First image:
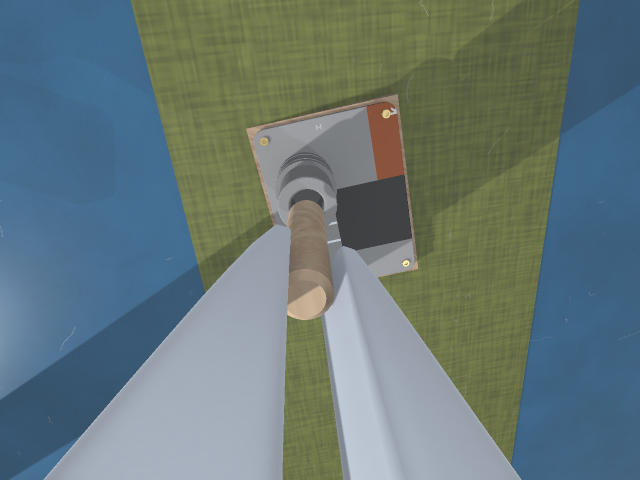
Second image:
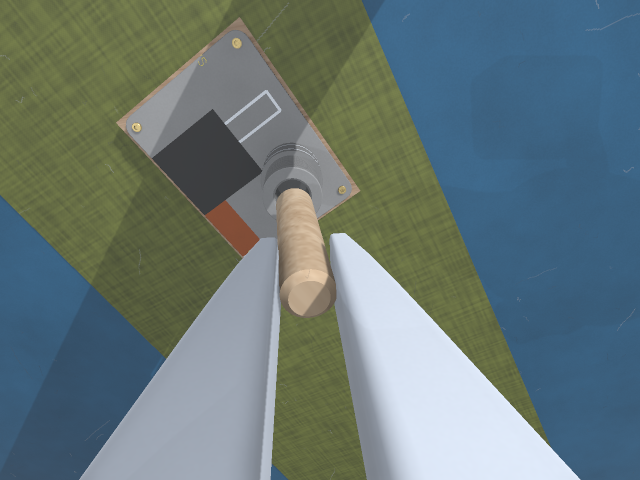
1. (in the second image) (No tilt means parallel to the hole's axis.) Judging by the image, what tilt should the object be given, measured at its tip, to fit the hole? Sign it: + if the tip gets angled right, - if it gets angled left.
2.3°

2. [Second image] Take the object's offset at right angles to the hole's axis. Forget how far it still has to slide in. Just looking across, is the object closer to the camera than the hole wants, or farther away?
closer

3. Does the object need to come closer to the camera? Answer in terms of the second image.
No.
